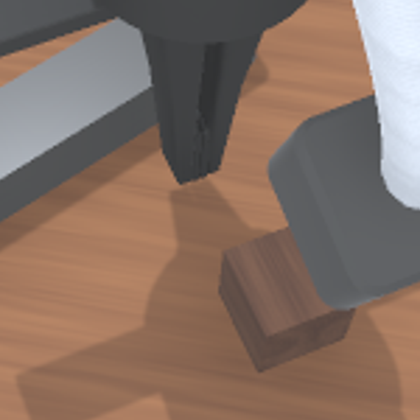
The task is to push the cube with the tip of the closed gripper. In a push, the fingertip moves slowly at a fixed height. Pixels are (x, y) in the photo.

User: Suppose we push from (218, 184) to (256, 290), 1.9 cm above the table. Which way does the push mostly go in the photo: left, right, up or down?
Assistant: down

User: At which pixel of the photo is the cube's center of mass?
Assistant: (285, 296)

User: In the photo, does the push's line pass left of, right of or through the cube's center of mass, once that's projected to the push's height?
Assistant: Left of it

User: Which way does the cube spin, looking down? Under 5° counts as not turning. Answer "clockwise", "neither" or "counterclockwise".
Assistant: counterclockwise
